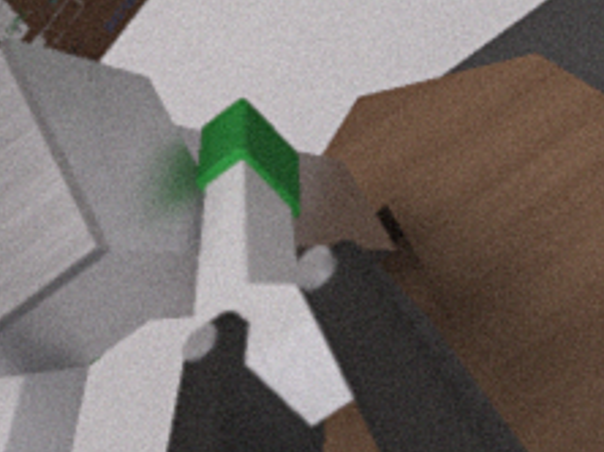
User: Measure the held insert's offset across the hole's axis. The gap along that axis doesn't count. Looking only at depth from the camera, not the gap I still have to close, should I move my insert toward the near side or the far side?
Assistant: Toward the far side.
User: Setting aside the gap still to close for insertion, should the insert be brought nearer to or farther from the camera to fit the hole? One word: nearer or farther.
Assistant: farther
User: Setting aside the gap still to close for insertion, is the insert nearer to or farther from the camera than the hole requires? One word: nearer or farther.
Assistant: nearer
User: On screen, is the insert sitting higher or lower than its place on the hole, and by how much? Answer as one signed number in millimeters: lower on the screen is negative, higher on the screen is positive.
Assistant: +10 mm
